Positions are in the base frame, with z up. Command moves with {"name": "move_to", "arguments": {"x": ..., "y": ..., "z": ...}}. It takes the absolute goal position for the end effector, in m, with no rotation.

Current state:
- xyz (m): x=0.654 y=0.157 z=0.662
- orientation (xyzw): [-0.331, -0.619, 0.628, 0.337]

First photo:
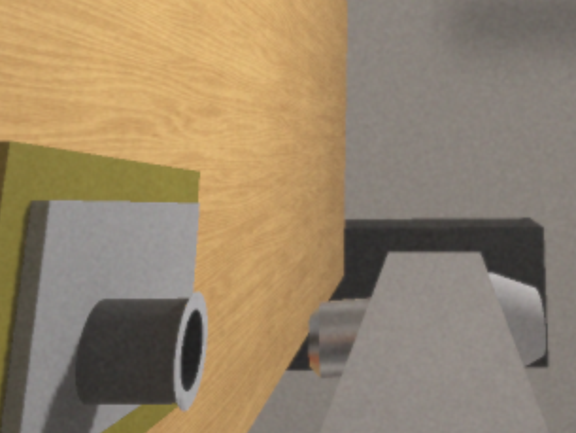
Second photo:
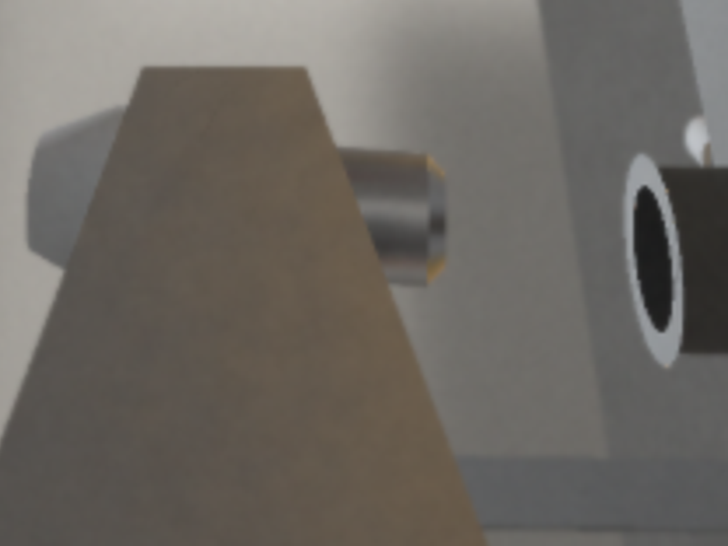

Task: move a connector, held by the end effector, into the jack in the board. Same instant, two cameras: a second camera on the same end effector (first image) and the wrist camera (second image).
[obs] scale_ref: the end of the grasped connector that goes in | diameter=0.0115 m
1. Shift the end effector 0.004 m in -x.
{"name": "move_to", "arguments": {"x": 0.650, "y": 0.157, "z": 0.662}}

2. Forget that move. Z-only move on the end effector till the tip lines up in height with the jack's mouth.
{"name": "move_to", "arguments": {"x": 0.654, "y": 0.157, "z": 0.644}}
